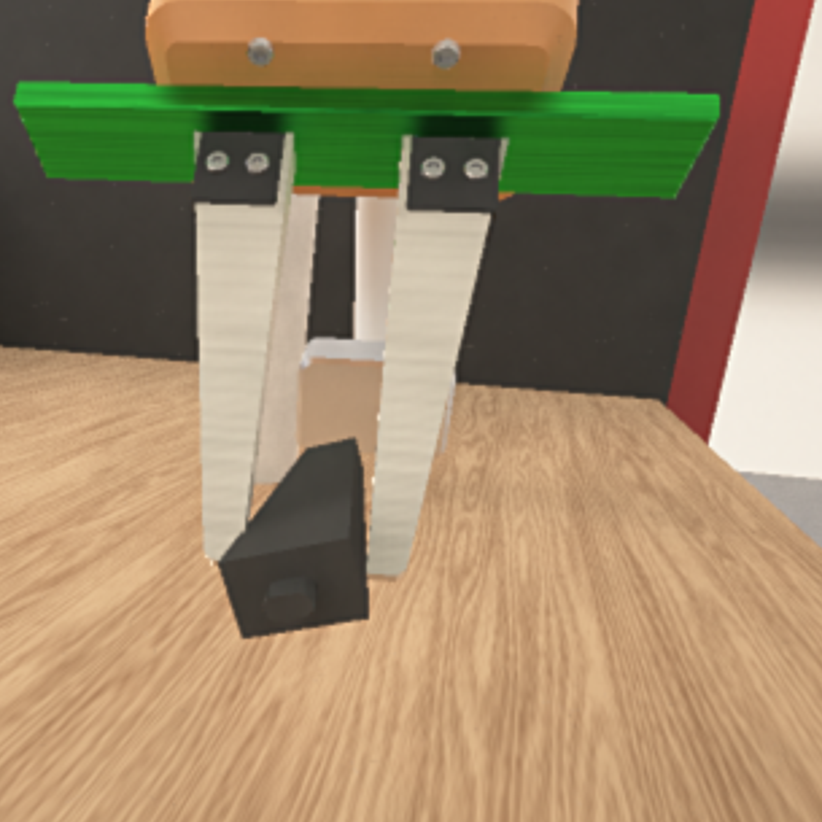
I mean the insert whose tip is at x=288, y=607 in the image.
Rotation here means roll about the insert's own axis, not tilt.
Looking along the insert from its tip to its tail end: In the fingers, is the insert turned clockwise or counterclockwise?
Counterclockwise
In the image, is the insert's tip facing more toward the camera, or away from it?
Toward
